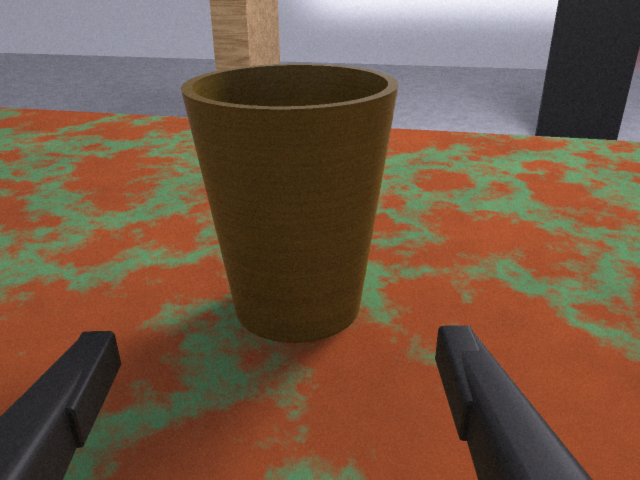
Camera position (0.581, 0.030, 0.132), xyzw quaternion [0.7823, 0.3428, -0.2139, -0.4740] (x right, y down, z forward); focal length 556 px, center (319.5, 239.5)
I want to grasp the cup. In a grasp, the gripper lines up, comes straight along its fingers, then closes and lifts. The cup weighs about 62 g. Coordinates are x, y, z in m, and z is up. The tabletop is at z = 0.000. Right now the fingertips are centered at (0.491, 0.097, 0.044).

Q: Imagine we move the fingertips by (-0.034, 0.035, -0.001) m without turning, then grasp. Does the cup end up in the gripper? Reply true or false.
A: false

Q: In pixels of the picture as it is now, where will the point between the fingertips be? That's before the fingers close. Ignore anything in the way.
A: (295, 256)

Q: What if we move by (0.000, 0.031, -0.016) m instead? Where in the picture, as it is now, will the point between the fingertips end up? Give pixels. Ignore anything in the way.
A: (362, 344)

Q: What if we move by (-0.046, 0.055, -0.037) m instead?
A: (318, 307)

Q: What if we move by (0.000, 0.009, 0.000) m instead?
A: (304, 331)

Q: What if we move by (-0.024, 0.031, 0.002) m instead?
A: (306, 261)
